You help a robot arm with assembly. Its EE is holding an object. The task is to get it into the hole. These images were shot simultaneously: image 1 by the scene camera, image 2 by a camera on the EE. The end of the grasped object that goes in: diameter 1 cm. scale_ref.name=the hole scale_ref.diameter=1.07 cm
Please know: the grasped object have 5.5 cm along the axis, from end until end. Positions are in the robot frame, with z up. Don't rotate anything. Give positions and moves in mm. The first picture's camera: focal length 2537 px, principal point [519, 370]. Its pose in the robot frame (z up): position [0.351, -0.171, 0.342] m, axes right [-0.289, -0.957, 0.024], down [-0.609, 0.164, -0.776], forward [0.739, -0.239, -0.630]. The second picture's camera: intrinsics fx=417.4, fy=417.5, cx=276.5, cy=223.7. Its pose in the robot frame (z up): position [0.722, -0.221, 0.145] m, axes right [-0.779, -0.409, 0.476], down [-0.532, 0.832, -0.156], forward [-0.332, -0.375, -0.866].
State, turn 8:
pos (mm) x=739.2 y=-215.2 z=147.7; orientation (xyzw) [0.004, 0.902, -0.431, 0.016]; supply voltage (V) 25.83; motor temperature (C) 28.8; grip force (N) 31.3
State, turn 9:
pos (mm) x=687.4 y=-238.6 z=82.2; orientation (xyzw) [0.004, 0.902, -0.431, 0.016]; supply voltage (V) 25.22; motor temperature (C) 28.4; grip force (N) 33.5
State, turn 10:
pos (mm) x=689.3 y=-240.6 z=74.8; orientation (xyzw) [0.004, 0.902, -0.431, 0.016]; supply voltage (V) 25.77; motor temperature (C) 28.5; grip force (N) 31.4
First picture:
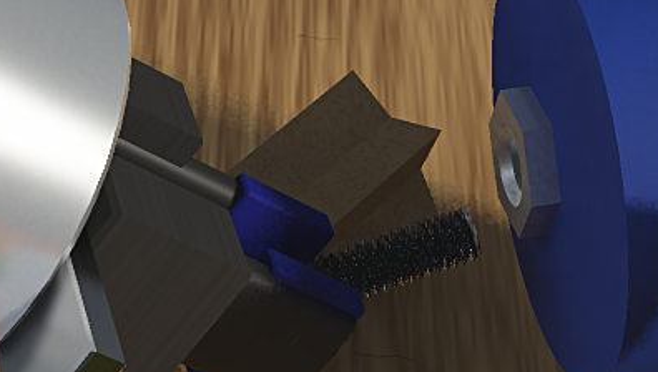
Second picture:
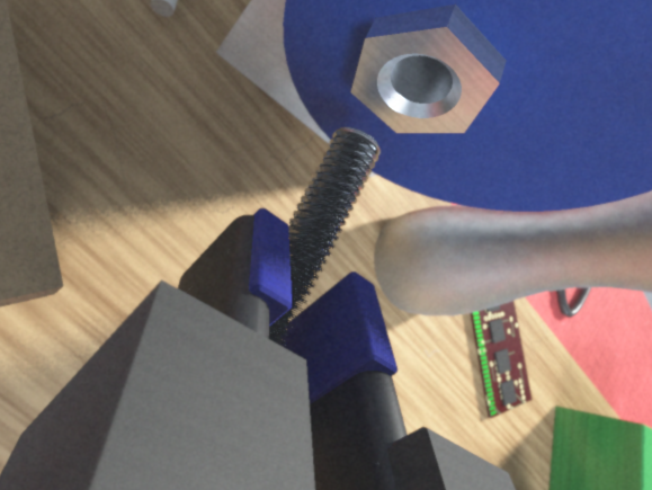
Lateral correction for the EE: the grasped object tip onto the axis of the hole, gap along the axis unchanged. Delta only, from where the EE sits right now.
x=0.2 y=0.0 z=12.8

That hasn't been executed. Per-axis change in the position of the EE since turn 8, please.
x=-49.9 y=-25.4 z=-72.9

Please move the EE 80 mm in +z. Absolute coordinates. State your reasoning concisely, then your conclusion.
Now at x=689.3 y=-240.6 z=74.8
Move by x=0.0 y=0.0 z=80.0
x: 689.3 + 0.0 = 689.3
y: -240.6 + 0.0 = -240.6
z: 74.8 + 80.0 = 154.8
So: x=689.3 y=-240.6 z=154.8

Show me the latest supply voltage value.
25.77 V
